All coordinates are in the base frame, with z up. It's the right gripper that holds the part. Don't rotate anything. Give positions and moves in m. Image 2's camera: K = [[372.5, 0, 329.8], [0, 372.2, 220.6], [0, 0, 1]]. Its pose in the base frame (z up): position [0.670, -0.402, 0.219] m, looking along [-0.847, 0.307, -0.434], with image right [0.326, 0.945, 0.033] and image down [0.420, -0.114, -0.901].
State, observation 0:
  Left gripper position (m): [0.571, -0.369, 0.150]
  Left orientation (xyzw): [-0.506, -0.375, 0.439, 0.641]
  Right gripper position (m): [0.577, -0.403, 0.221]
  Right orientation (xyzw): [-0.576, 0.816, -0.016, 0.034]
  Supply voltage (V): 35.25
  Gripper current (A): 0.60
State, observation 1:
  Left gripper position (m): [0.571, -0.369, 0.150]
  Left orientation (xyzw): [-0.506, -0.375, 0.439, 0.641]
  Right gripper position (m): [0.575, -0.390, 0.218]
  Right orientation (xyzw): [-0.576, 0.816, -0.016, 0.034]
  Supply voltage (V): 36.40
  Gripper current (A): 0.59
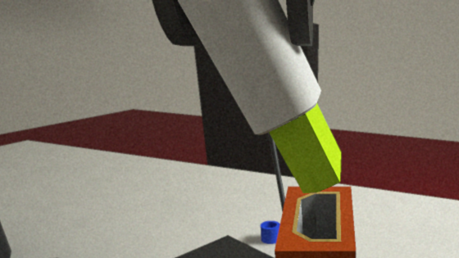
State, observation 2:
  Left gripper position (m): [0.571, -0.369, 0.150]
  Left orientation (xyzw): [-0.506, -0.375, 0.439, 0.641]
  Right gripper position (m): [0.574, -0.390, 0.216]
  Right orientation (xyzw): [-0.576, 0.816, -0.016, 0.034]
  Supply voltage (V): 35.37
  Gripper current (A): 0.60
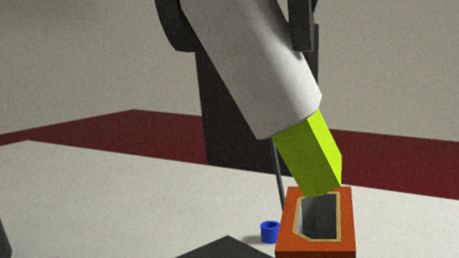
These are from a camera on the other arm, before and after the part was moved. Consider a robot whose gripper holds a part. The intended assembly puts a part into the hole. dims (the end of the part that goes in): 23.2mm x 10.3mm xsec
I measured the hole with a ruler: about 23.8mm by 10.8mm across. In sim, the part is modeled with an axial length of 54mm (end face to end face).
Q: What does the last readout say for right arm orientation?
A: [-0.576, 0.816, -0.016, 0.034]
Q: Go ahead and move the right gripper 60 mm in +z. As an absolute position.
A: [0.574, -0.390, 0.276]
